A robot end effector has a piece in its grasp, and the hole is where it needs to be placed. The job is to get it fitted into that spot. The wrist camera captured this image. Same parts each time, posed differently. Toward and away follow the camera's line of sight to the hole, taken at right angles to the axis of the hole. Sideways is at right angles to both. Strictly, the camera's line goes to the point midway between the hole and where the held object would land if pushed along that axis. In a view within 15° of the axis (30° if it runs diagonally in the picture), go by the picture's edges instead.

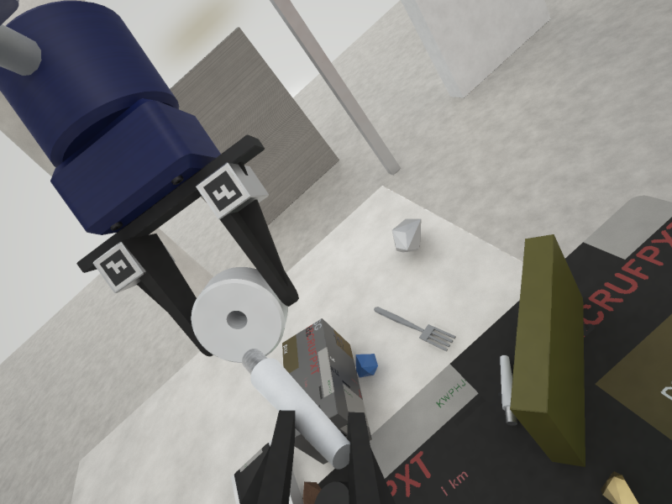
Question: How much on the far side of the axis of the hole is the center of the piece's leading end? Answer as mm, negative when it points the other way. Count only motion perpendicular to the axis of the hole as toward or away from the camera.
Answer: 0.8
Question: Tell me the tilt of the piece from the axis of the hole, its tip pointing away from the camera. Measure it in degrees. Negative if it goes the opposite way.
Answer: 15.6
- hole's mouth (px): [236, 320]
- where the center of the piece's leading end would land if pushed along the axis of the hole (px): [260, 330]
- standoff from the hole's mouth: 21.9 mm

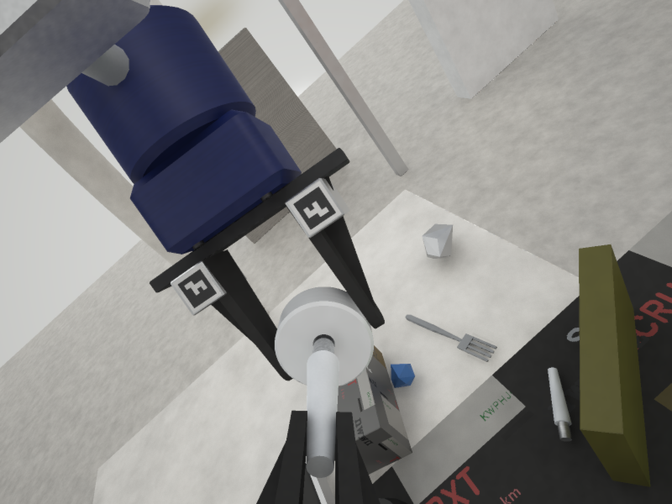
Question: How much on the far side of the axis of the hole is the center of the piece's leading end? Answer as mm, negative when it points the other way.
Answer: 0.0
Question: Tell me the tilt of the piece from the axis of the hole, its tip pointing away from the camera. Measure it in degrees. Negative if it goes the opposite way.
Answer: 0.0
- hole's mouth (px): [323, 344]
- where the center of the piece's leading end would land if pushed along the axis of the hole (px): [323, 344]
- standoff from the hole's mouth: 2.0 mm

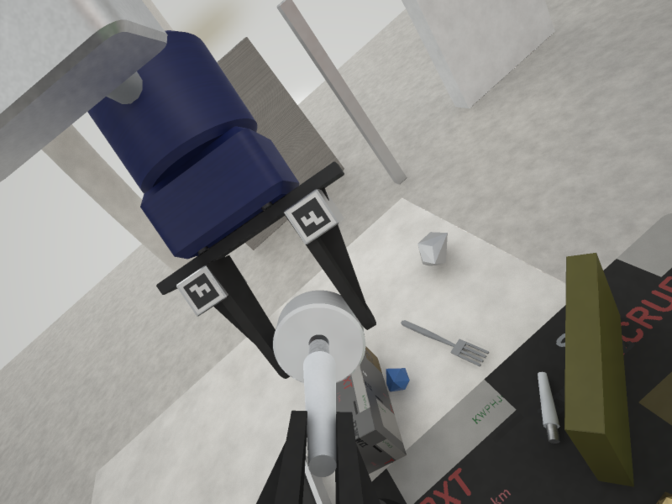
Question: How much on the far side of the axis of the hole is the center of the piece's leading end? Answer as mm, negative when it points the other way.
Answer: -5.4
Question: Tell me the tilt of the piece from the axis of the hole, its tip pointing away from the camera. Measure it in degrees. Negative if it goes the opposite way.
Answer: -0.1
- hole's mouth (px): [319, 343]
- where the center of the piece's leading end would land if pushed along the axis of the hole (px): [319, 332]
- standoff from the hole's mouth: 12.8 mm

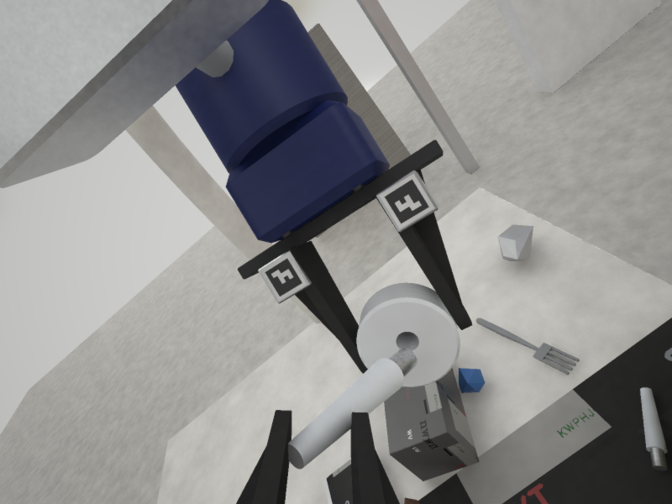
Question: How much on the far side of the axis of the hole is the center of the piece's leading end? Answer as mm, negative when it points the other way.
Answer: 1.5
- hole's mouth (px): [407, 341]
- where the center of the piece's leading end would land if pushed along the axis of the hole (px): [407, 344]
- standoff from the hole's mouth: 9.2 mm

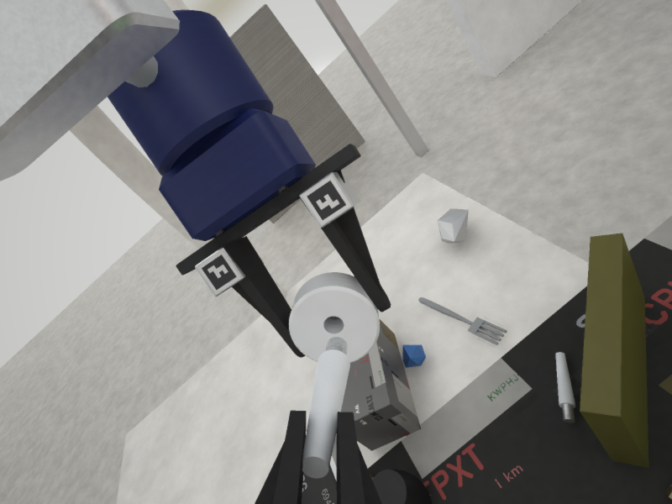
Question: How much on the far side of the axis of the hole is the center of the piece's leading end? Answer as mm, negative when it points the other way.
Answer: -1.7
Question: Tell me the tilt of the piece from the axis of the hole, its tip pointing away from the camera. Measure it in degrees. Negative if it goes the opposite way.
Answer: 1.5
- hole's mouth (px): [333, 325]
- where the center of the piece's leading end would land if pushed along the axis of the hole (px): [338, 322]
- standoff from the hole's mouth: 18.3 mm

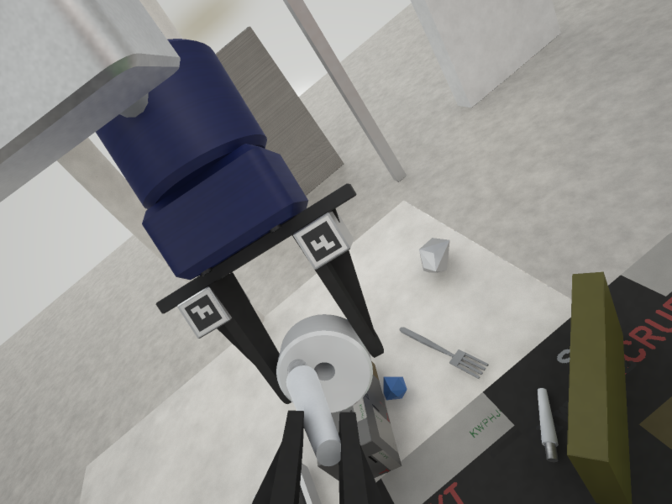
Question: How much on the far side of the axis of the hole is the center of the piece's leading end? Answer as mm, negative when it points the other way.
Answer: -3.8
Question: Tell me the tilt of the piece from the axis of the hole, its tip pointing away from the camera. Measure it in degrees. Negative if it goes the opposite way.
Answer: 13.6
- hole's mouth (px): [324, 371]
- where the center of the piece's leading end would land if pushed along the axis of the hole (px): [298, 362]
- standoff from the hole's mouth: 4.9 mm
